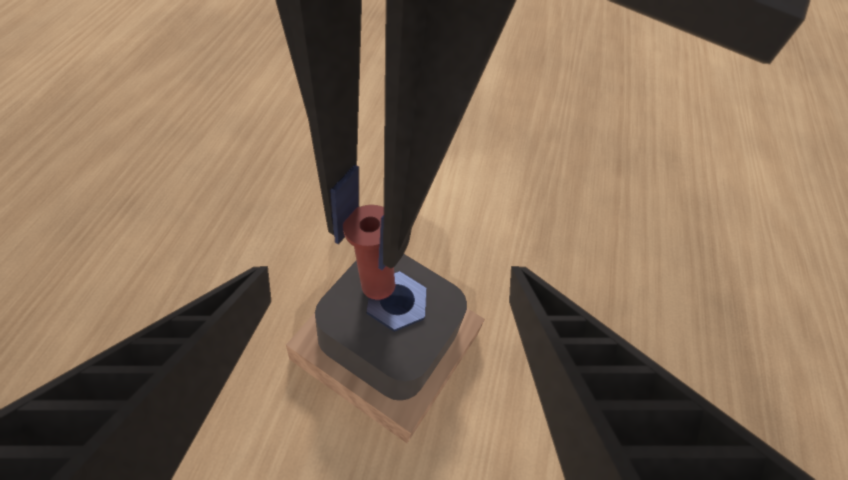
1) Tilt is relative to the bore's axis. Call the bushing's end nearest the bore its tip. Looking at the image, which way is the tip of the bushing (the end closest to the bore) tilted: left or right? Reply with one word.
right

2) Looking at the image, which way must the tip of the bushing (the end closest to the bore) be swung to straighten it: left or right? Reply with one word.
left

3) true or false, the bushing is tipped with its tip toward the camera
true

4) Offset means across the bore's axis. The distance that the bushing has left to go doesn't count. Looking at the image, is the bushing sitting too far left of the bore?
Yes

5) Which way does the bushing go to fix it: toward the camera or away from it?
Toward the camera, 4 mm.

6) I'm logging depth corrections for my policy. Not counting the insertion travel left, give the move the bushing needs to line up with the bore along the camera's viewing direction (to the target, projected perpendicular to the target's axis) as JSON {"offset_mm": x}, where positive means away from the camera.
{"offset_mm": -4}

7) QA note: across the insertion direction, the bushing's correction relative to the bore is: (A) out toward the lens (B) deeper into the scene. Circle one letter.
A
